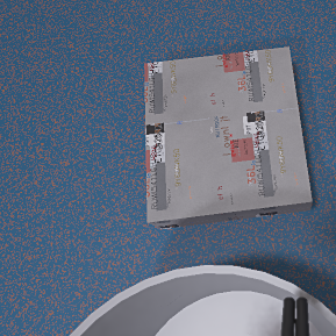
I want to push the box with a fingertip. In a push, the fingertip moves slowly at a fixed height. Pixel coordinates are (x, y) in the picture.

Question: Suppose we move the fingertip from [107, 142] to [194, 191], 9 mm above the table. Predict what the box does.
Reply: It slides, and turns counterclockwise by about 25° (seen from above).

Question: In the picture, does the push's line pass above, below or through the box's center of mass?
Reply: Below it

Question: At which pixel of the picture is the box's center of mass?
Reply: [227, 136]

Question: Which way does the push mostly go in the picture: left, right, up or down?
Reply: right
